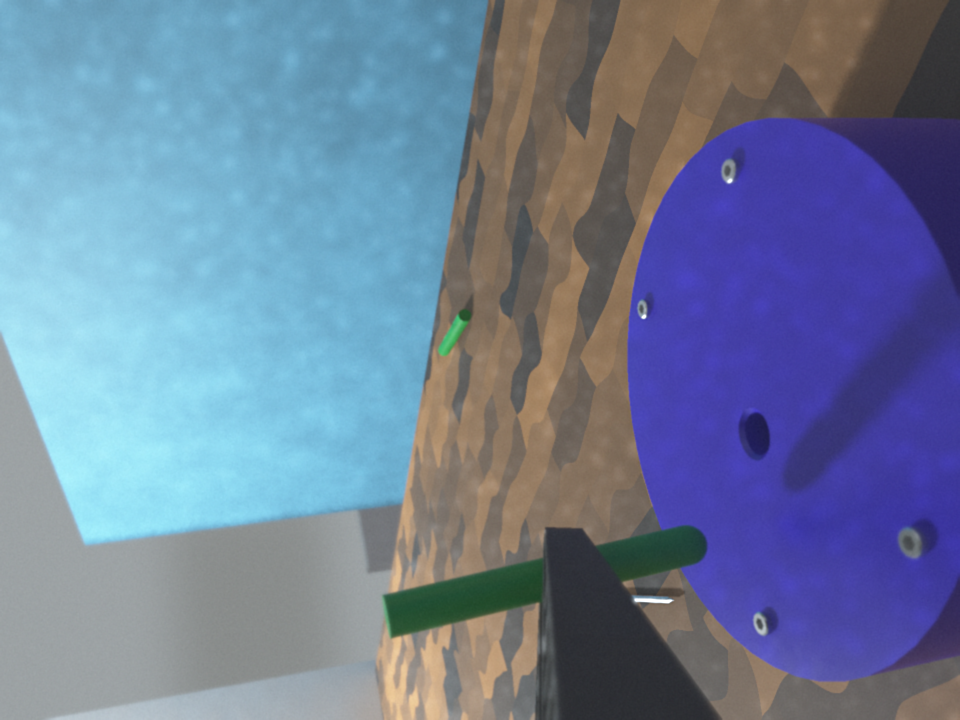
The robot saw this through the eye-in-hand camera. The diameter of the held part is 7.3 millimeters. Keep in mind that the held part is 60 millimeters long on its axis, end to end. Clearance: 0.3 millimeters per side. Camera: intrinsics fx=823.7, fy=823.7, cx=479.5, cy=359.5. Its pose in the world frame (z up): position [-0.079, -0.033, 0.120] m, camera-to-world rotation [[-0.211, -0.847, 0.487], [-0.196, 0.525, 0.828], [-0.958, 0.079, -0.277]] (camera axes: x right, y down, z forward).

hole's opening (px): (753,434)
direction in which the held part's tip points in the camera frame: [0.96, -0.16, 0.23]
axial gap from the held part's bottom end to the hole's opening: 8.6 mm
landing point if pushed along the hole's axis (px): (744,534)
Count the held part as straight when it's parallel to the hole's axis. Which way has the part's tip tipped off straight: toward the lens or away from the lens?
Toward the lens, by 4°.
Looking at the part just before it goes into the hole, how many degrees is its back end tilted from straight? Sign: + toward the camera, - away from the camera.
-4°
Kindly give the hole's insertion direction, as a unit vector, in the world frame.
[0.00, 0.00, -1.00]
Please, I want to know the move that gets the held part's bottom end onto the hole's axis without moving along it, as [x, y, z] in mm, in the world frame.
[13.8, -14.5, 0.0]
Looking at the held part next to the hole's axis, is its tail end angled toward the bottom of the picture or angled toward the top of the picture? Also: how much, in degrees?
4° down
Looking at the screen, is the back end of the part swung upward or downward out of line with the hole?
downward
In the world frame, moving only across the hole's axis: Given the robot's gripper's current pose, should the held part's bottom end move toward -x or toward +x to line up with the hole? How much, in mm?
13.8 mm +x
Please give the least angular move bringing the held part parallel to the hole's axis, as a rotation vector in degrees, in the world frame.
[5, 3, 0]
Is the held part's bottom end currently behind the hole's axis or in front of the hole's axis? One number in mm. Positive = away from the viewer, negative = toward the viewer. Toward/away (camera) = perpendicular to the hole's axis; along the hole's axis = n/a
9.2
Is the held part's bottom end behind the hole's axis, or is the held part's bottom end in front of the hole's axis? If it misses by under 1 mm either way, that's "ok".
behind
